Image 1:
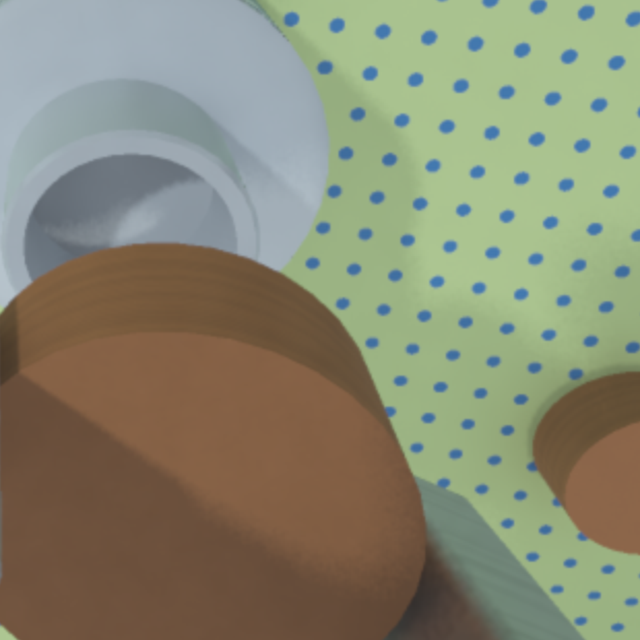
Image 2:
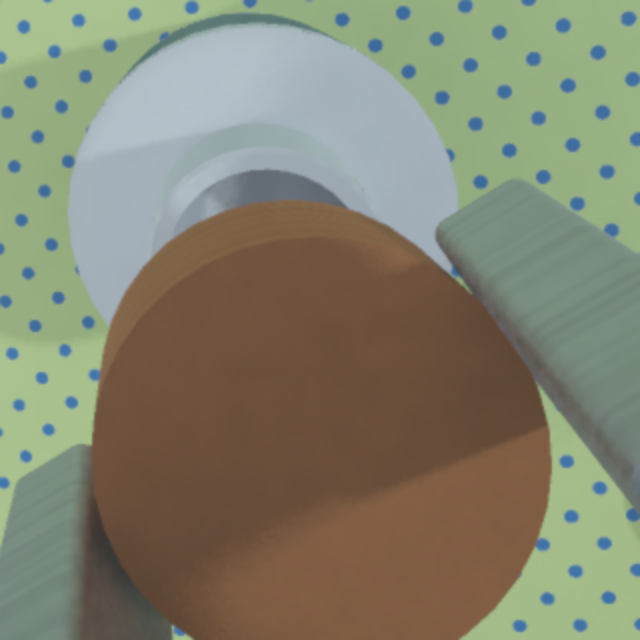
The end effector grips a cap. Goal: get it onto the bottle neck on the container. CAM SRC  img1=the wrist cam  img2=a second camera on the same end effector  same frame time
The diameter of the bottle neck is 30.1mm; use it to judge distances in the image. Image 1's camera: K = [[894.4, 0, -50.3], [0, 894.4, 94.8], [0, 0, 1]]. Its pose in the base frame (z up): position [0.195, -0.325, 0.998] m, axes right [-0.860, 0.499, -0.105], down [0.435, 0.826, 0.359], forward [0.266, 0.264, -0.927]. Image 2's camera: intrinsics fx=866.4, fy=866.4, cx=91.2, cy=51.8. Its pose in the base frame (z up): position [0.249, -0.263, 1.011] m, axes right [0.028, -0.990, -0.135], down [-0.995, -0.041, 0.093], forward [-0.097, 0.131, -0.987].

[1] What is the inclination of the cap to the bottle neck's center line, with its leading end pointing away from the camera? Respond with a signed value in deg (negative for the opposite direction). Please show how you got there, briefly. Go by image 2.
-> Leading end at [289, 386]
10 mm back along its center line: [310, 441]
If it were straight, that would be at [301, 446]
The difference has a component of 3.8 px nearer to the camera
At about 12.25 px/mm, that's 3.8 / 12.25 = 0.3 mm
Its back end leans asin(0.3 / 10) = 2° that way, so its leading end points further from the camera
So: 2
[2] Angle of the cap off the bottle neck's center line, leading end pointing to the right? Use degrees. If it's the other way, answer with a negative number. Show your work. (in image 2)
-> Leading end at [289, 386]
10 mm back along its center line: [310, 441]
If it were straight, that would be at [301, 446]
The difference has a component of 9.7 px to the right
At about 12.87 px/mm, that's 9.7 / 12.87 = 0.8 mm
Its back end leans asin(0.8 / 10) = 5° that way, so its leading end points to the left
So: -5
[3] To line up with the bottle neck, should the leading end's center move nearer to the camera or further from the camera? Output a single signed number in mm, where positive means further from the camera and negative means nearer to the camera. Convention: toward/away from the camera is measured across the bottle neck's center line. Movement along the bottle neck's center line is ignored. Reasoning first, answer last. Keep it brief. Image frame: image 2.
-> Image 2: leading end at [289, 386], bottle neck at [267, 267]
Image 1: leading end at [165, 416], bottle neck at [128, 249]
Let g be the gap along the axis, d the offset away from image 2's camera, and s the offset to the right in image 2
s ≈ -0.1 mm
In image 2 it looks 10.6 mm out along the axis: 0.33 g + 0.94 d = 10.6
In image 1 it looks 14.6 mm out along the axis: 0.52 g - 0.45 d - 0.73 s = 14.6
Solving: g = 28.9 mm, d = 1.1 mm
So: -1.1
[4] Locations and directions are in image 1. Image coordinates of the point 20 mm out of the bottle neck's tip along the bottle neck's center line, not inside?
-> [145, 356]
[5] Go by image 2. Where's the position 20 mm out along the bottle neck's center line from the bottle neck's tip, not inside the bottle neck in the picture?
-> [280, 334]
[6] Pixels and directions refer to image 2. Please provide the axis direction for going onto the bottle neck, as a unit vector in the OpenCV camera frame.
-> [0.13, -0.09, 0.99]
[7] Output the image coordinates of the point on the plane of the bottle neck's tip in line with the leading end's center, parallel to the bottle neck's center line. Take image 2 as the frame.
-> [268, 275]
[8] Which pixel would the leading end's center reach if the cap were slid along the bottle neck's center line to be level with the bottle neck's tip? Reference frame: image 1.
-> [135, 245]
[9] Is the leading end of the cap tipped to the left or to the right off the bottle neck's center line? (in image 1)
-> right
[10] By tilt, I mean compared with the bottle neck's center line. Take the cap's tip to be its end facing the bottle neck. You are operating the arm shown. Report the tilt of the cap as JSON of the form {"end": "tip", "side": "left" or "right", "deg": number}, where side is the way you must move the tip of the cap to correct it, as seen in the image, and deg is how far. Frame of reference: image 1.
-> {"end": "tip", "side": "left", "deg": 4}
